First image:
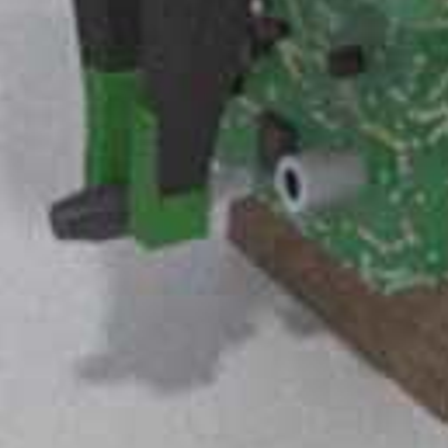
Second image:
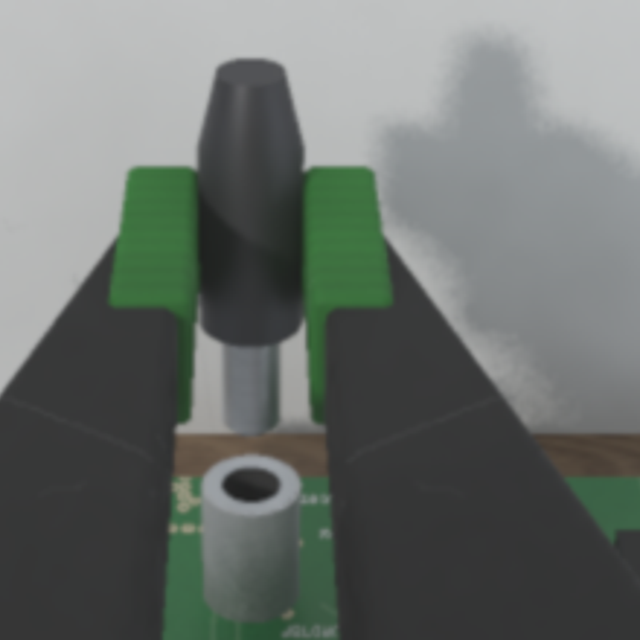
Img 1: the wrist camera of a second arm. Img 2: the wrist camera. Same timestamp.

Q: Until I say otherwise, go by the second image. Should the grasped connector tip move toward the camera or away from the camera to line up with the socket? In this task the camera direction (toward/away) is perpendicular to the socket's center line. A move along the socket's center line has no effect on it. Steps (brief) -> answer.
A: The second image: leading end at [251, 424], socket at [251, 485]
The first image: leading end at [248, 178], socket at [291, 184]
Let g be the gap along the axis, d the offset away from the second image's camera, and s the offset to the right in the second image
s ≈ 0.0 mm
In the second image it looks 5.3 mm out along the axis: 0.81 g + 0.58 d = 5.3
In the first image it looks -2.6 mm across the axis (down is positive): 0.85 d - 0.53 s = -2.6
Solving: g = 8.7 mm, d = -3.1 mm
Final answer: away
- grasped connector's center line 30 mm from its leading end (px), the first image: [86, 215]
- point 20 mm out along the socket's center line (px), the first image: [188, 208]
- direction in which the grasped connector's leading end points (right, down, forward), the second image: [0.00, 0.95, 0.31]
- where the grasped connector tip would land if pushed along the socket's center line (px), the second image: [251, 505]
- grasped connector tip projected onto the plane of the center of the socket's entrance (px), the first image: [293, 168]
